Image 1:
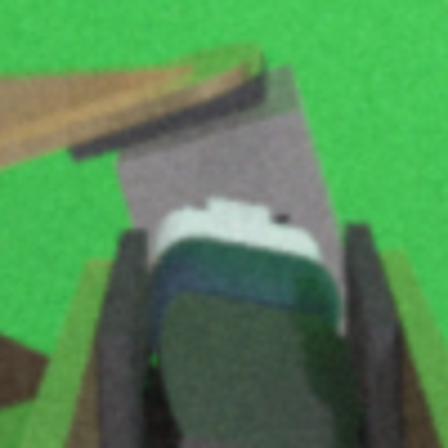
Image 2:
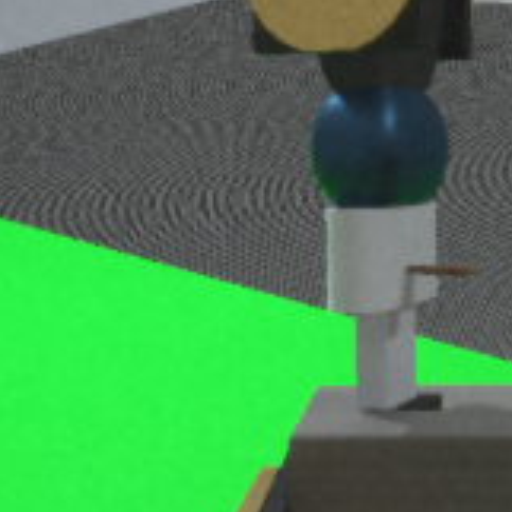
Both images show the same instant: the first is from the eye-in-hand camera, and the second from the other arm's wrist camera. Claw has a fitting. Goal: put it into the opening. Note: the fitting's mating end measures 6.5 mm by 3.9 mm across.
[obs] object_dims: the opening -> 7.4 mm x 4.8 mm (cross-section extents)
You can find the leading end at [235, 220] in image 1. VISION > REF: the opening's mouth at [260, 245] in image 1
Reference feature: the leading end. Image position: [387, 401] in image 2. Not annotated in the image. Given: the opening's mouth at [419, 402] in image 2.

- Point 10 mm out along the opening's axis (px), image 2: [418, 312]
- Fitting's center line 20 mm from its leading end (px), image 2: [383, 220]
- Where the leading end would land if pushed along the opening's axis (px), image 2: [387, 406]
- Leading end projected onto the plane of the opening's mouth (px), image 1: [235, 218]
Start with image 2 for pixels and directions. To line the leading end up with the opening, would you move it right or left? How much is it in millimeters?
4 mm right
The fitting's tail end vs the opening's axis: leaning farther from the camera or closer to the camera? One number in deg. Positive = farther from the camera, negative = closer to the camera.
1
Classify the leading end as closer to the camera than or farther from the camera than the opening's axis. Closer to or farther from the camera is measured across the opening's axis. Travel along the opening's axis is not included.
Closer
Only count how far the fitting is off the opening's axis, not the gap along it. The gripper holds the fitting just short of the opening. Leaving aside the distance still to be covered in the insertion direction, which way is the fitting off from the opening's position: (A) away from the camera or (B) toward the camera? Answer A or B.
B
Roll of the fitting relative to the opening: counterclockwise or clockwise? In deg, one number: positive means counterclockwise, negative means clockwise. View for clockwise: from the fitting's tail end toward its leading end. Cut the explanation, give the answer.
-27
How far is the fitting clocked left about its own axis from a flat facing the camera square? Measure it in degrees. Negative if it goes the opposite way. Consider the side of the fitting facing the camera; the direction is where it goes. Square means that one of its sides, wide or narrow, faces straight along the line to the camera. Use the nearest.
31
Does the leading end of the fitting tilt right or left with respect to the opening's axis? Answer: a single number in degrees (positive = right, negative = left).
1
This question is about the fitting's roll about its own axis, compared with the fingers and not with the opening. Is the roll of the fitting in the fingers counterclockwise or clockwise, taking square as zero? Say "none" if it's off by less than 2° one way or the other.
Clockwise
